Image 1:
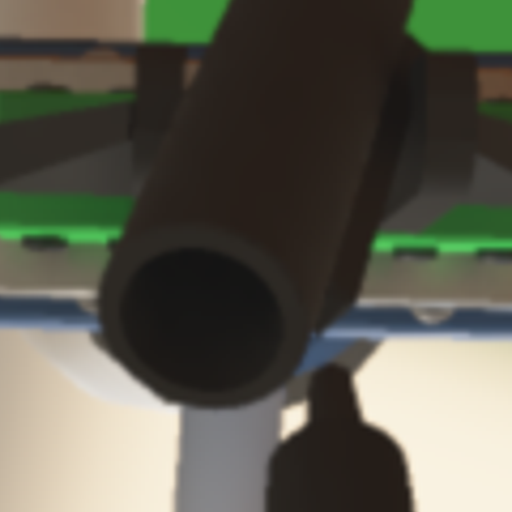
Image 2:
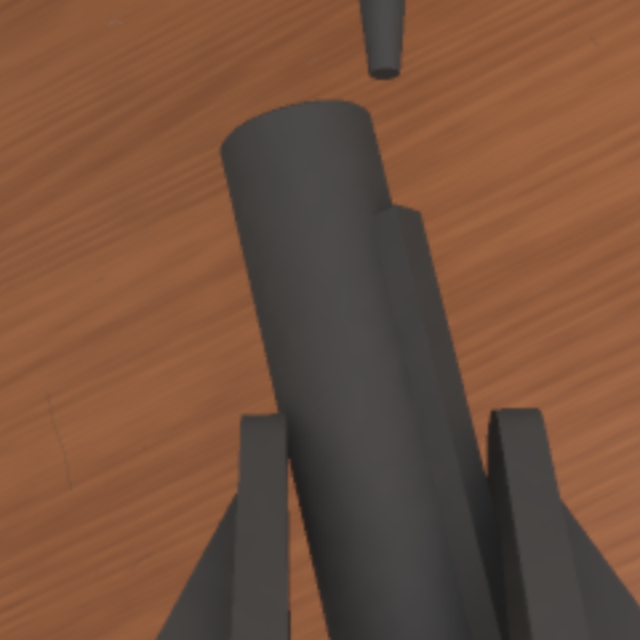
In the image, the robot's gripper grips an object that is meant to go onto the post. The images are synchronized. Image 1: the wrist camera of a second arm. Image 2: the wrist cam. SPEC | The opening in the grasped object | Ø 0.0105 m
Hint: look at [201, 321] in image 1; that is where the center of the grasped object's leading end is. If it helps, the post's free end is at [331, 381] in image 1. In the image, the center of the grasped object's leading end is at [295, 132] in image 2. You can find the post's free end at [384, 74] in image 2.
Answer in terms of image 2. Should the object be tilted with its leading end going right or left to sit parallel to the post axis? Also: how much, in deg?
11° right
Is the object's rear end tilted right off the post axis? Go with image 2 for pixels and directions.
yes
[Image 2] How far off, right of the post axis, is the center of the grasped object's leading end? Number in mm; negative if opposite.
-8.0
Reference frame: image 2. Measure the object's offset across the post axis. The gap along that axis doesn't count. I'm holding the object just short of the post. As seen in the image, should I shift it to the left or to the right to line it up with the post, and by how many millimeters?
To the right, 8.0 mm
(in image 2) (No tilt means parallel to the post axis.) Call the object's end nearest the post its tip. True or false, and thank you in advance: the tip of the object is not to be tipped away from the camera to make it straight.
True
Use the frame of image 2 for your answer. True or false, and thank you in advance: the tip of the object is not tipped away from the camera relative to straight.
False
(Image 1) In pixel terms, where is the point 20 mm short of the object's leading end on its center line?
[259, 170]
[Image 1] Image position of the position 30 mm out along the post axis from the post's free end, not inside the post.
[315, 132]
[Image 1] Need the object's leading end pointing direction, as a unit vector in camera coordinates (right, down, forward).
[-0.20, 0.62, -0.76]
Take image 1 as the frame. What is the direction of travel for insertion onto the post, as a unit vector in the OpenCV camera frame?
[0.00, 0.66, -0.75]
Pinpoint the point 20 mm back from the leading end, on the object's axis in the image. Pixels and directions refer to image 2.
[345, 348]
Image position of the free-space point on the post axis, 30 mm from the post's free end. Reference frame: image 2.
[394, 410]
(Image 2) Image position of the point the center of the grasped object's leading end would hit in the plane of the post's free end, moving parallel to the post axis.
[293, 79]
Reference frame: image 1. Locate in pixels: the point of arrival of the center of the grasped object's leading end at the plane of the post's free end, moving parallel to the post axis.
[201, 367]
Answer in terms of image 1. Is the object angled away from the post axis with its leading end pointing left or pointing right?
left
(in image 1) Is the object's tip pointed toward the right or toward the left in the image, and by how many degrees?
Toward the left, 11°
